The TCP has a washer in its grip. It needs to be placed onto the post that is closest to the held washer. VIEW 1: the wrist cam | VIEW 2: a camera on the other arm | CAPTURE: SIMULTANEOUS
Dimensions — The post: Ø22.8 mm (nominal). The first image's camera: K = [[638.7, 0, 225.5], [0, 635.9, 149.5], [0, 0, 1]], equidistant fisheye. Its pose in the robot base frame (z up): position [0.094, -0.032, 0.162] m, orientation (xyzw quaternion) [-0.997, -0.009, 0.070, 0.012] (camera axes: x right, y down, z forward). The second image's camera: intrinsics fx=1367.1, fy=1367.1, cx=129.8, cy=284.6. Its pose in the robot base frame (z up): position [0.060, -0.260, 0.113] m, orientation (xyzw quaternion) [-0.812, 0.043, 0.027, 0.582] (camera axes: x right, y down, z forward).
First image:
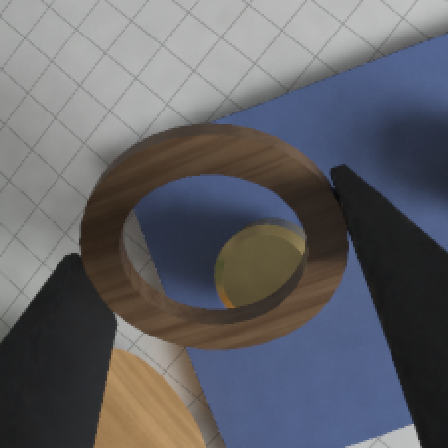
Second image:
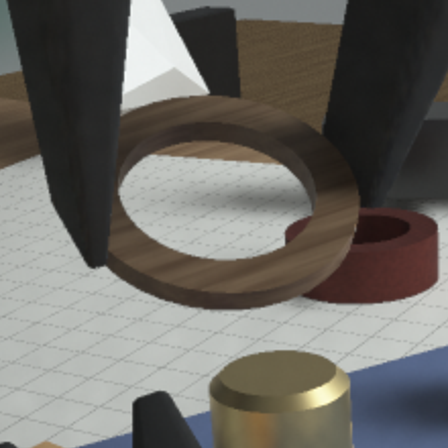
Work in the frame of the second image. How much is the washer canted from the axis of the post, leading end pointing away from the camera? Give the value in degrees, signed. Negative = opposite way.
+29
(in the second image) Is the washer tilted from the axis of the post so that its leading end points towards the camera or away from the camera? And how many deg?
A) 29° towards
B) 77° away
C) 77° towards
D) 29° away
D
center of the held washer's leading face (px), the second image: (214, 206)
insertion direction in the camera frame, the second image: [0.09, 0.94, 0.32]
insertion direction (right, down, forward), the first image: [0.14, 0.02, 0.99]
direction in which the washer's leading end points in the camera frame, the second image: [-0.05, 0.67, 0.74]
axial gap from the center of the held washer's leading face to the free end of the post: 25.6 mm
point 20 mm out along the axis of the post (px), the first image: (257, 296)
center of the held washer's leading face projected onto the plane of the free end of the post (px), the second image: (226, 352)
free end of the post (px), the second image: (277, 372)
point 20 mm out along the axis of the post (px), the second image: (270, 254)
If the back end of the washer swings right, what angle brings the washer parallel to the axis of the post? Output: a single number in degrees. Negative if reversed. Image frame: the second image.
-9
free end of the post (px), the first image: (265, 277)
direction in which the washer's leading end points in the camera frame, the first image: [0.02, -0.47, 0.88]
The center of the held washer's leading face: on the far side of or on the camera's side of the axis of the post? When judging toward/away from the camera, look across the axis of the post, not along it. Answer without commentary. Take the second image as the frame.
far side
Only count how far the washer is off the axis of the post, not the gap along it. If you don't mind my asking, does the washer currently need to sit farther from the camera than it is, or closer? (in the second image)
closer
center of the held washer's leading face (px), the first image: (214, 241)
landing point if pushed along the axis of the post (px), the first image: (233, 227)
